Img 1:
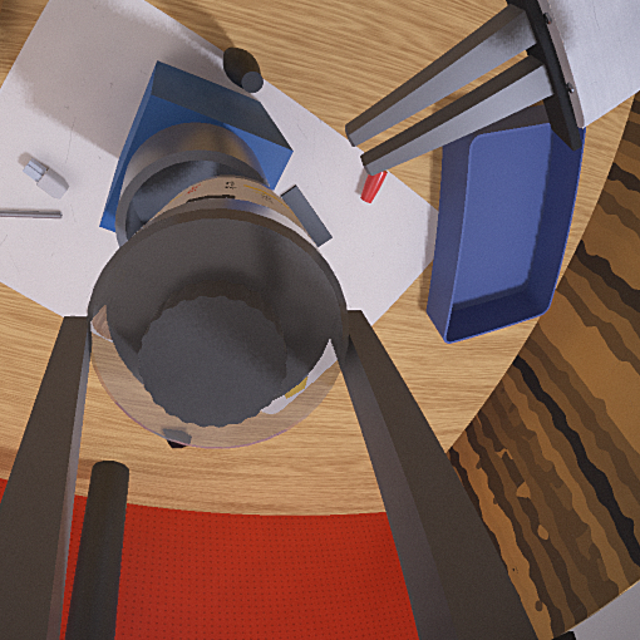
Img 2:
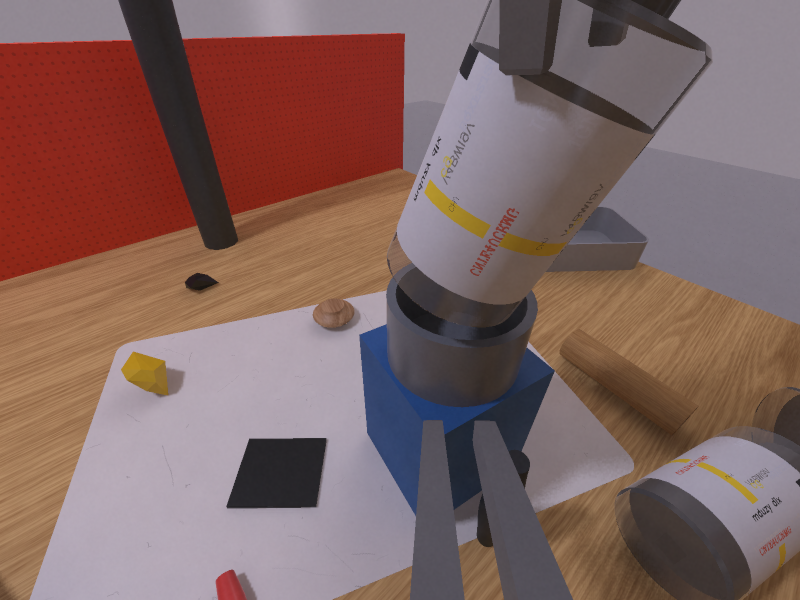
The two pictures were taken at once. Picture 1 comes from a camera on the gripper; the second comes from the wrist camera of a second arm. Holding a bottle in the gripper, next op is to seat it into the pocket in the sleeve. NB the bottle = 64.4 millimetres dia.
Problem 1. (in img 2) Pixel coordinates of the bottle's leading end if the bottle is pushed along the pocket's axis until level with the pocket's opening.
(447, 305)

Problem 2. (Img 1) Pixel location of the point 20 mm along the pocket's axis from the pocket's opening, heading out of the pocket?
(199, 249)

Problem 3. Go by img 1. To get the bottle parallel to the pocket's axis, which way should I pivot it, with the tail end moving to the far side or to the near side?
Far side

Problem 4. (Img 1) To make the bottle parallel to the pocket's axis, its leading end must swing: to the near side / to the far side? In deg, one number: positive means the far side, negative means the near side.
-19

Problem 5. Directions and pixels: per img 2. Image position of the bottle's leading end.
(450, 277)

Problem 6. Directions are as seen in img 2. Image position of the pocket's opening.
(460, 294)

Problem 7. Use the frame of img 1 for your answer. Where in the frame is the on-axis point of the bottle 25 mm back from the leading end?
(226, 261)

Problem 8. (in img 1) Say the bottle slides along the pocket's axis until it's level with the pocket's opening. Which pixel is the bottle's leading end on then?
(224, 228)

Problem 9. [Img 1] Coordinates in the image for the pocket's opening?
(197, 228)

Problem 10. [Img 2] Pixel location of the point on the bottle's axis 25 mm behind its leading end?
(475, 234)

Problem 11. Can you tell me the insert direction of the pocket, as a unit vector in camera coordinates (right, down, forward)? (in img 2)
[-0.01, 0.78, 0.62]

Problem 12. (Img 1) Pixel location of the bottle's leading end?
(227, 247)

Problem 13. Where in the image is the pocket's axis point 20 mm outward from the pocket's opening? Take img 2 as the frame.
(465, 261)

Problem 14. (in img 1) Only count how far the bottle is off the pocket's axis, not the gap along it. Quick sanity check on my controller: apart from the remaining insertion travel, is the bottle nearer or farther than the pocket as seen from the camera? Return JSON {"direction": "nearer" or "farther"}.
{"direction": "farther"}

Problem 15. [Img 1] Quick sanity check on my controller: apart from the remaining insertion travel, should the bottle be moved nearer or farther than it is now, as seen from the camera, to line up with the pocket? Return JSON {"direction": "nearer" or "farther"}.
{"direction": "nearer"}

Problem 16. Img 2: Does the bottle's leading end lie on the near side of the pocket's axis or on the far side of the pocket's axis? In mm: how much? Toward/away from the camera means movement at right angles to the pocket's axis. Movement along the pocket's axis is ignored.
11 mm to the near side
